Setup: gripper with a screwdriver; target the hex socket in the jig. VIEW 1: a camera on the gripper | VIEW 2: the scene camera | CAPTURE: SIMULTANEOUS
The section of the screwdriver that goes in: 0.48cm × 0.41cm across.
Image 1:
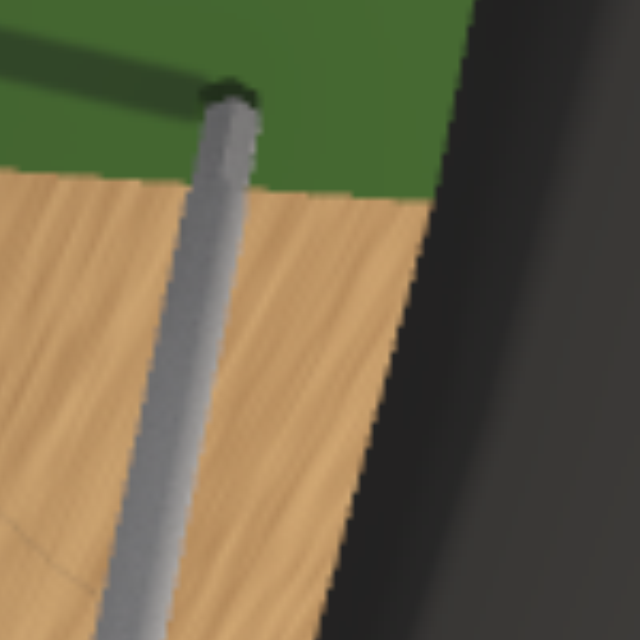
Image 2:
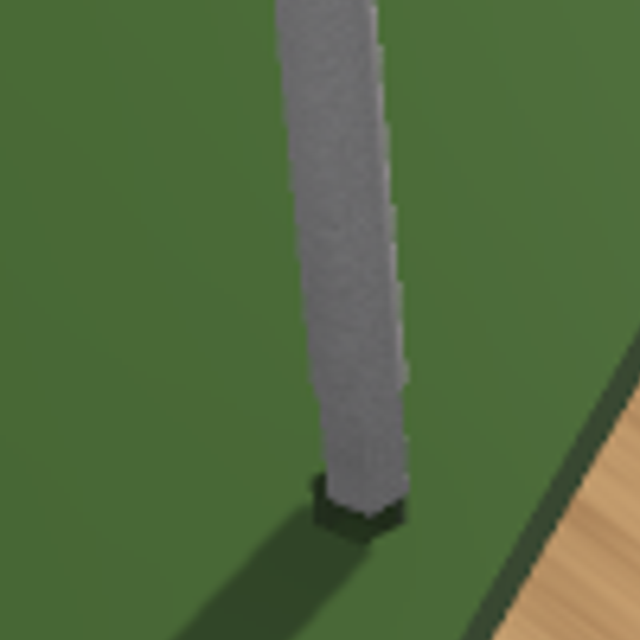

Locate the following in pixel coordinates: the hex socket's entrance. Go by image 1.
(227, 105)

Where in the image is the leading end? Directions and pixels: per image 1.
(232, 120)

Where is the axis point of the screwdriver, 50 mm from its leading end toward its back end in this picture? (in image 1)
(139, 588)

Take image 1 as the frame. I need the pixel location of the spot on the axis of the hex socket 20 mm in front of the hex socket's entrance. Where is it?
(214, 295)

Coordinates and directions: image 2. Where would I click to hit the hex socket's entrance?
(359, 500)

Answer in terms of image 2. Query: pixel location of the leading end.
(367, 478)

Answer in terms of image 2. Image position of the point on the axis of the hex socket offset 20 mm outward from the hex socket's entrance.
(381, 276)

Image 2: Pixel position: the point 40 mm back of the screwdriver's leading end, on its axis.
(328, 46)

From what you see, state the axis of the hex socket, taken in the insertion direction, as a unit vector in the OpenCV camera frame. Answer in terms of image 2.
[-0.06, 0.67, 0.74]

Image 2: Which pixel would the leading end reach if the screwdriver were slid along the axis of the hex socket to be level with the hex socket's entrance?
(365, 494)

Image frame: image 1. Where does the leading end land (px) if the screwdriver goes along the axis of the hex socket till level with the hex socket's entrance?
(233, 107)

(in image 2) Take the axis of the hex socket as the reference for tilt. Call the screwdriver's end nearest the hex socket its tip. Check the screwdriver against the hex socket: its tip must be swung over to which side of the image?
Left

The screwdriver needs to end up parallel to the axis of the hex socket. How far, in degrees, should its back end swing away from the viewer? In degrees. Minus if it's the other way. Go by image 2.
3.4

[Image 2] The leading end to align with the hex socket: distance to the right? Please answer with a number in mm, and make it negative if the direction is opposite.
-0.3

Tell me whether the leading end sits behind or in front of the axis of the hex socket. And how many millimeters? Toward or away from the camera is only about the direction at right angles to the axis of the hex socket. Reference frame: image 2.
Behind, 0.4 mm
